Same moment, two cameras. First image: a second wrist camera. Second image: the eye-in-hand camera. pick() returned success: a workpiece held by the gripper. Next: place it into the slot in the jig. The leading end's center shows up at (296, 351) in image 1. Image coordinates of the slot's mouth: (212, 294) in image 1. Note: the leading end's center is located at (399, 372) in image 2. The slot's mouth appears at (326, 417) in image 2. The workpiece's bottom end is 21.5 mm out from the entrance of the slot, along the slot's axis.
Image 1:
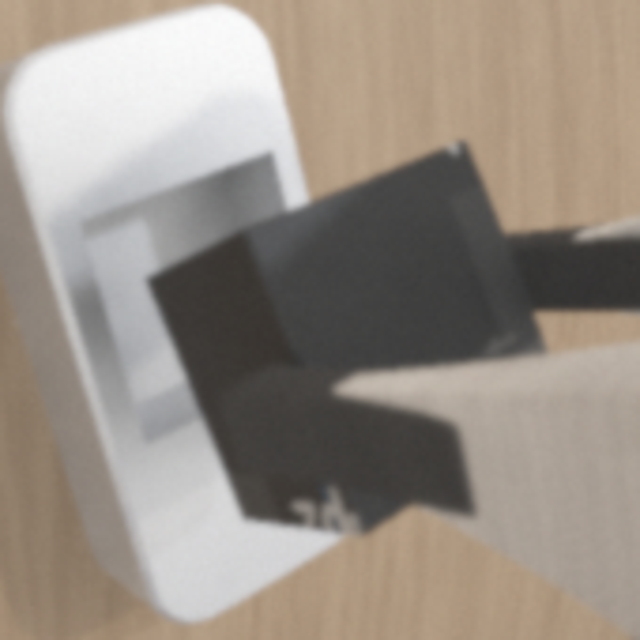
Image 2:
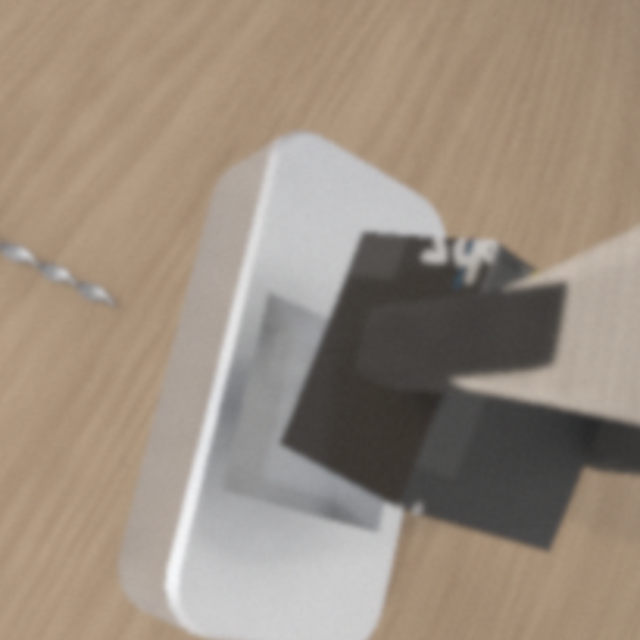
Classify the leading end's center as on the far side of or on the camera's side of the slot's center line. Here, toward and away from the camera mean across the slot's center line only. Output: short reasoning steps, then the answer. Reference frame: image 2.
Image 2: leading end at (399, 372), slot at (326, 417)
Image 1: leading end at (296, 351), slot at (212, 294)
Let g be the gap along the axis, d the offset away from image 2's camera, and s the offset downward in image 2
s ≈ -7.7 mm
In image 2 it looks 14.9 mm out along the axis: 0.61 g + 0.79 d + 0.03 s = 14.9
In image 1 it looks 15.7 mm out along the axis: 0.56 g - 0.52 d - 0.65 s = 15.7
Solving: g = 21.5 mm, d = 2.6 mm
Answer: Far side
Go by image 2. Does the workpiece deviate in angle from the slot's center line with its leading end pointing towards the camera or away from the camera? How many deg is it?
4° away
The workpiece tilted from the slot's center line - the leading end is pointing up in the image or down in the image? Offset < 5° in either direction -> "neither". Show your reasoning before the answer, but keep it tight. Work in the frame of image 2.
Leading end at (399, 372)
30 mm back along its center line: (510, 407)
If it were straight, that would be at (518, 355)
The difference has a component of 51.1 px down in the image
At about 6.02 px/mm, that's 51.1 / 6.02 = 8.5 mm
Its tail end leans asin(8.5 / 30) = 16° that way, so its leading end points up in the image
Answer: Up
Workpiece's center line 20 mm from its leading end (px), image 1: (364, 336)
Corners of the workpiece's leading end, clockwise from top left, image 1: (146, 280), (340, 200), (424, 412), (242, 515)
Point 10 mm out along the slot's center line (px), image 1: (243, 299)
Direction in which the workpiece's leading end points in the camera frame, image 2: [-0.42, -0.19, 0.89]
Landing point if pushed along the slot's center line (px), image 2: (332, 381)
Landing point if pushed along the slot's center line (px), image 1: (225, 333)
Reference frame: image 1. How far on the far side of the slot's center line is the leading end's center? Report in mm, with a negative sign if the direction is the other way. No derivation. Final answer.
4.7
